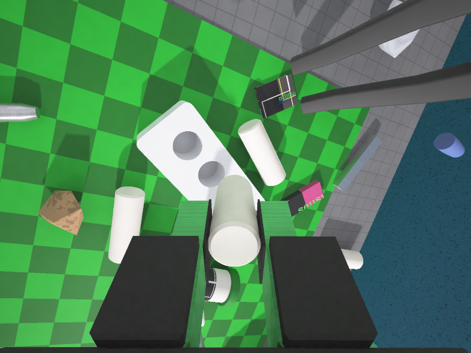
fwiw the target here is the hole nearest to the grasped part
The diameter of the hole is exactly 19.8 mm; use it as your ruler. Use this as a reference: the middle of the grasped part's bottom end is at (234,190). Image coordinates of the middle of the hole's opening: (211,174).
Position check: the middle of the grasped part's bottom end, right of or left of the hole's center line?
right
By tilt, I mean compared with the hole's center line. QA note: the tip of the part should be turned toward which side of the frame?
Left
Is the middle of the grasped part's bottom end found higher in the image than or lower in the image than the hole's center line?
higher
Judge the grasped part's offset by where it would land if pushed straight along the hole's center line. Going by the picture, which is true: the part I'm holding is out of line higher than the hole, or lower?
higher
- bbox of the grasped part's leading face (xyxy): [219, 176, 249, 204]
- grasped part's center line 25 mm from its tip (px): (234,211)
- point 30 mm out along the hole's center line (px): (224,190)
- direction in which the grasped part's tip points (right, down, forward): [0.00, -0.33, 0.94]
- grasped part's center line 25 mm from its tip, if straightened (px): (252,210)
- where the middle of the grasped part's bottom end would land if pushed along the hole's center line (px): (213,166)
